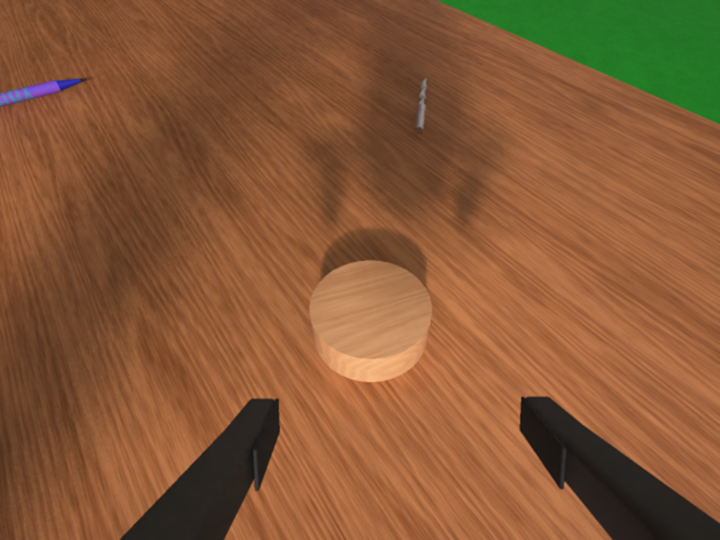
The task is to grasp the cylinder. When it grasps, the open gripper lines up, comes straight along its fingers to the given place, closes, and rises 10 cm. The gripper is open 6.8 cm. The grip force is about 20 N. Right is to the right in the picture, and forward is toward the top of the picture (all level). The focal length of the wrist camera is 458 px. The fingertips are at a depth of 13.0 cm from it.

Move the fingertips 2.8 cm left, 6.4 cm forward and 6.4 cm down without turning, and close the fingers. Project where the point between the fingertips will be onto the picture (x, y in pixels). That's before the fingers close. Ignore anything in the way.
(326, 343)

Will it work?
No

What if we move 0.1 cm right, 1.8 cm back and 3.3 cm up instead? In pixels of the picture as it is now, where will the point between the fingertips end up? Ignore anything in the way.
(419, 430)

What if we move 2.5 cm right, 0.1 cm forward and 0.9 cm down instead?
(480, 422)

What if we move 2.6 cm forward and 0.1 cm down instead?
(394, 338)

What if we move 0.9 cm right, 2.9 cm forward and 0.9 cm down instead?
(421, 342)
